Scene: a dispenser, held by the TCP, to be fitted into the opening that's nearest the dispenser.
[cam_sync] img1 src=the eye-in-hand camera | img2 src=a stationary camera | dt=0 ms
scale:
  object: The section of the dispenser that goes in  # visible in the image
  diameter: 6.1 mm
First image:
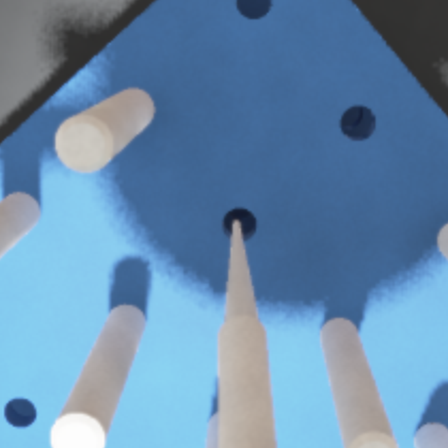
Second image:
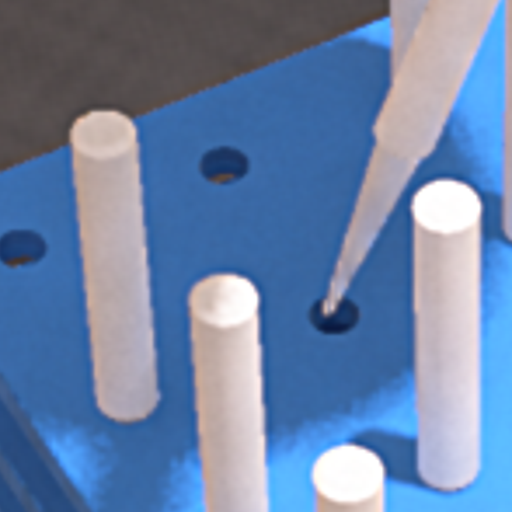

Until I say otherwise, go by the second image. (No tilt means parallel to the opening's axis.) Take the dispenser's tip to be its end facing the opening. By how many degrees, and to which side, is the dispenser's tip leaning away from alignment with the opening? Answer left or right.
17 degrees, left
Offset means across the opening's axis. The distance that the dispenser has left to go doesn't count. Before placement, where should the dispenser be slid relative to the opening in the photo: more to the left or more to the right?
It should be slid more to the right.
